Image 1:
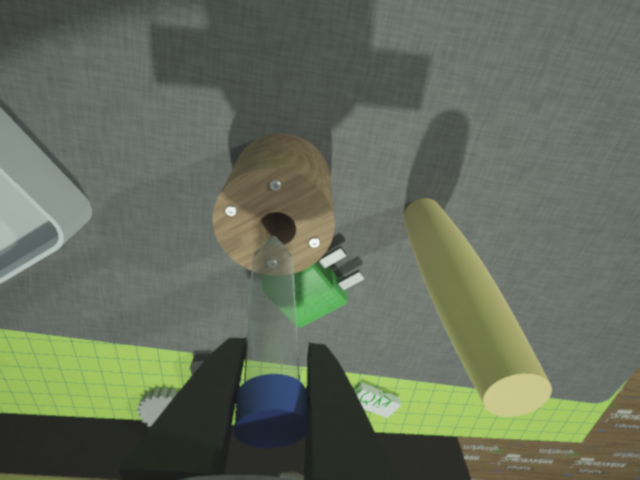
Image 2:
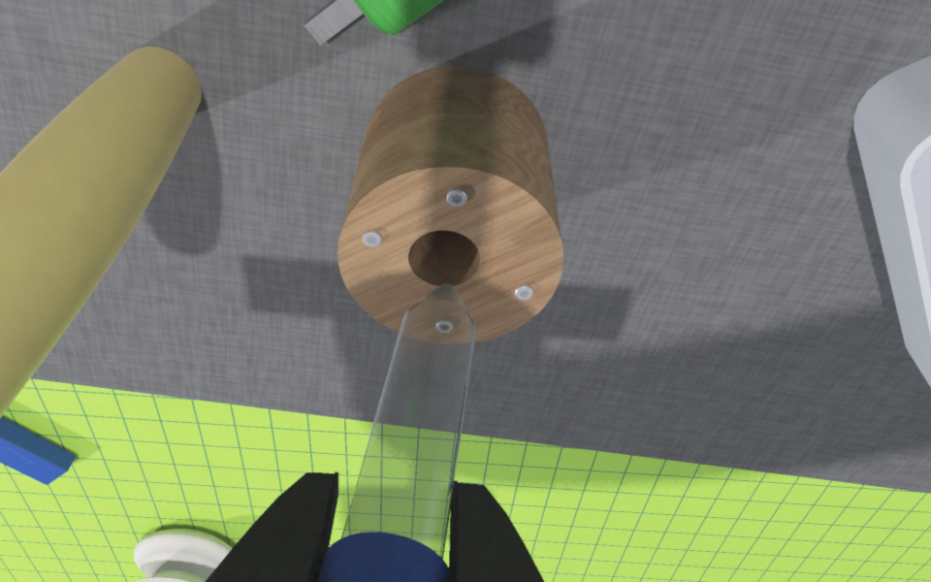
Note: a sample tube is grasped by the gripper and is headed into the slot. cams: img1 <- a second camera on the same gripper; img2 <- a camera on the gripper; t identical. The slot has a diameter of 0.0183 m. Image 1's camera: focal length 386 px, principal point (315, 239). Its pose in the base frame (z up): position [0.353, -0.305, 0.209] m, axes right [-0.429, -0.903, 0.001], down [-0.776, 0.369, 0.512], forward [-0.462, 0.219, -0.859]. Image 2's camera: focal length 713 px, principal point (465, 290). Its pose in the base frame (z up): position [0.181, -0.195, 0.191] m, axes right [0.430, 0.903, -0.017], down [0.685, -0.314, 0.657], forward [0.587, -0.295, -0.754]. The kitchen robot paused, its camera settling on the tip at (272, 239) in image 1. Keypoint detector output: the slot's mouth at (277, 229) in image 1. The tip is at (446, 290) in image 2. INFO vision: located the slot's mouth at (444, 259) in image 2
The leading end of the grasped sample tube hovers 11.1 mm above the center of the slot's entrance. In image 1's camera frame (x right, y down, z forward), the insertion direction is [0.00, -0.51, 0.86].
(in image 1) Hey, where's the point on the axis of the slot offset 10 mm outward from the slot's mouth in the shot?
(275, 240)

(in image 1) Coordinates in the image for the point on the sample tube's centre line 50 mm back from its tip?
(272, 325)

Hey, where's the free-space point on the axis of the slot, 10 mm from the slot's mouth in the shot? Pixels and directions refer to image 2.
(442, 285)

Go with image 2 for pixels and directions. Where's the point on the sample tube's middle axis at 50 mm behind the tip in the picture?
(413, 445)

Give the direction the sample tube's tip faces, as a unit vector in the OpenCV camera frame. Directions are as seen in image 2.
[0.10, -0.58, 0.81]

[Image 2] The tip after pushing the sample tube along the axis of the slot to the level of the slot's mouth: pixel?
(448, 261)

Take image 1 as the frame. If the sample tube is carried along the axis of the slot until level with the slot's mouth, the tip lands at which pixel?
(274, 227)

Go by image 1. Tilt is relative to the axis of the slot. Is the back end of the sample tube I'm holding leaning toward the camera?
No.

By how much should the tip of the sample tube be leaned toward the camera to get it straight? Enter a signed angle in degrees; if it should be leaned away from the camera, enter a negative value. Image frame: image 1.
-4°

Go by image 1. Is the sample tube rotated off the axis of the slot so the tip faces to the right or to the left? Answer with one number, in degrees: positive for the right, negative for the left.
-6

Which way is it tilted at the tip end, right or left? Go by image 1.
left

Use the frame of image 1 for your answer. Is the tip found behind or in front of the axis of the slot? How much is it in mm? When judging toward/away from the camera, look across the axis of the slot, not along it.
In front, 0.6 mm

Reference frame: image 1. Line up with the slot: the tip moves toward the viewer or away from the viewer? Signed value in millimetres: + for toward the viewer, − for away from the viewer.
-0.6
